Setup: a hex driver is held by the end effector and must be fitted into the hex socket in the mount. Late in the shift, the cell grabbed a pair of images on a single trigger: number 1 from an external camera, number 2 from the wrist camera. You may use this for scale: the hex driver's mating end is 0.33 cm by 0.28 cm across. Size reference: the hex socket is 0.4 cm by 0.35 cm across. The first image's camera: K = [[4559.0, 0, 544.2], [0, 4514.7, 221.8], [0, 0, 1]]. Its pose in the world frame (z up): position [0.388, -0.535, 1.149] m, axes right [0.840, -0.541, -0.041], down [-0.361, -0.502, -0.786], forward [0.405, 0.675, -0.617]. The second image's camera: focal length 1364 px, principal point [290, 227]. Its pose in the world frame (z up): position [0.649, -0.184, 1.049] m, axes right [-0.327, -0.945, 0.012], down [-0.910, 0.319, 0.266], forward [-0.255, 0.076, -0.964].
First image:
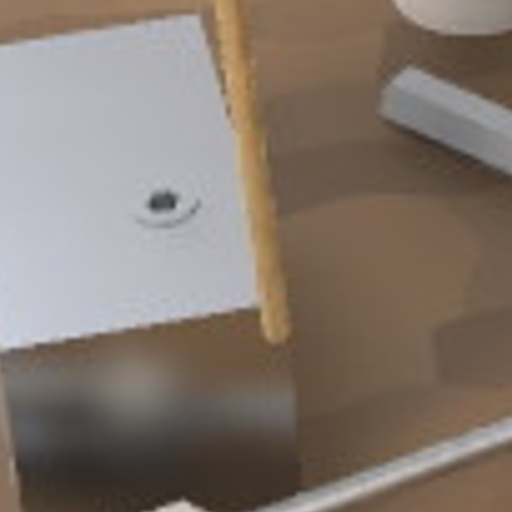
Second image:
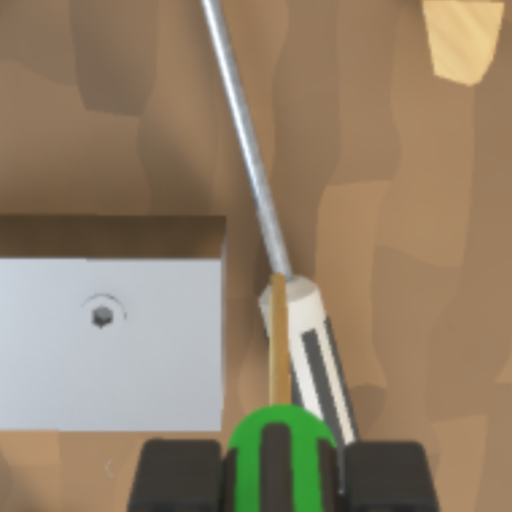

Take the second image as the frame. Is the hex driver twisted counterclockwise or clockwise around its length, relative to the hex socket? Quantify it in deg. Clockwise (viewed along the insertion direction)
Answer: Unclear from this view: probably between 13° clockwise and 26° counterclockwise. I'd look again from closer, or from another side.
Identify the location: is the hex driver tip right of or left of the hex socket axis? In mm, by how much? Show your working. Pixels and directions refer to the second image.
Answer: Tip at [277, 279], hex socket at [102, 317]
Gap along the axis ≈ 2.8 mm
Pushed straight in, it lands at [277, 274]
Its miss has a component of 164.6 px right
Scale that way ≈ 5.29 px/mm
Offset = 164.6 / 5.29 = 31.1 mm
So: 31.1 mm right
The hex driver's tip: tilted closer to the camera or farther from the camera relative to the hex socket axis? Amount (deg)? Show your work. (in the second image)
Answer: If it were straight, the hex driver would be seen about 18° from end-on
It's seen about 20° from end-on
Its rear end leans 20 - 18 = 2° farther from the camera, so its tip points closer to the camera
So: 2° closer
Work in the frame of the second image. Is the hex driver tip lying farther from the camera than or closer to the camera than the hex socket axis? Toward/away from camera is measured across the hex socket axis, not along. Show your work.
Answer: The second image: tip at [277, 279], hex socket at [102, 317]
The first image: tip at [277, 334], hex socket at [162, 201]
Let g be the gap along the axis, d the offset away from the second image's camera, and s the offset to the right in the second image
s ≈ 31.1 mm
In the second image it looks -17.5 mm out along the axis: 0.35 g + 0.92 d - 0.16 s = -17.5
In the first image it looks -17.5 mm out along the axis: 0.79 g + 0.06 d - 0.6 s = -17.5
Solving: g = 2.6 mm, d = -14.6 mm
So: Closer
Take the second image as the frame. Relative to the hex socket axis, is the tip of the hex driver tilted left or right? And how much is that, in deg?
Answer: 1° left
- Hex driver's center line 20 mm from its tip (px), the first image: [258, 204]
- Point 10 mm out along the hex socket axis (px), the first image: [155, 137]
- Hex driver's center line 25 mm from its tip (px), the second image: [278, 328]
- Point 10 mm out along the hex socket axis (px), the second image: [95, 335]
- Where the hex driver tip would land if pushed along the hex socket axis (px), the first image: [279, 352]
